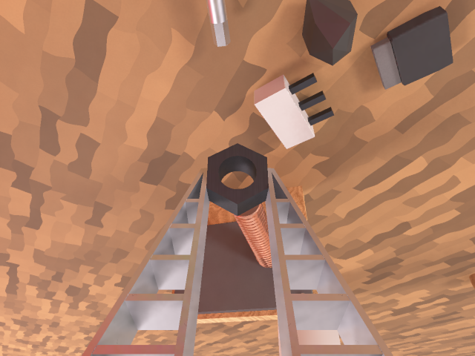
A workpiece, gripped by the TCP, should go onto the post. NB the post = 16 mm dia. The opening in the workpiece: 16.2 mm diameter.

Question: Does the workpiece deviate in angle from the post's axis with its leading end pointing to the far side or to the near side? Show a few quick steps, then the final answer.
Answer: Leading end at (237, 186)
10 mm back along its center line: (237, 176)
If it were straight, that would be at (231, 172)
The difference has a component of 5.0 px to the near side
At about 1.6 px/mm, that's 5.0 / 1.6 = 3.1 mm
Its rear end leans asin(3.1 / 10) = 18° that way, so its leading end points to the far side
Final answer: far side
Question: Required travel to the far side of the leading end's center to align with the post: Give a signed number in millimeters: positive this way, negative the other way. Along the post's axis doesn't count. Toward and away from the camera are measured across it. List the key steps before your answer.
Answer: Leading end at (237, 186), post at (245, 204)
Gap along the axis ≈ 14.1 mm
Pushed straight on, it lands at (245, 204)
Its miss has a component of 0.1 px to the far side
Scale that way ≈ 1.56 px/mm
Offset = 0.1 / 1.56 = 0.1 mm
Final answer: -0.1
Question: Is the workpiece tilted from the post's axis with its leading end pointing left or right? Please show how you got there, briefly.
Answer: Leading end at (237, 186)
10 mm back along its center line: (237, 176)
If it were straight, that would be at (231, 172)
The difference has a component of 4.2 px right
At about 2.29 px/mm, that's 4.2 / 2.29 = 1.8 mm
Its rear end leans asin(1.8 / 10) = 10° that way, so its leading end points left
Final answer: left
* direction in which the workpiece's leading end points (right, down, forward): [0.00, 0.47, 0.88]
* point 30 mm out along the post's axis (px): (227, 163)
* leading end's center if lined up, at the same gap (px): (237, 186)
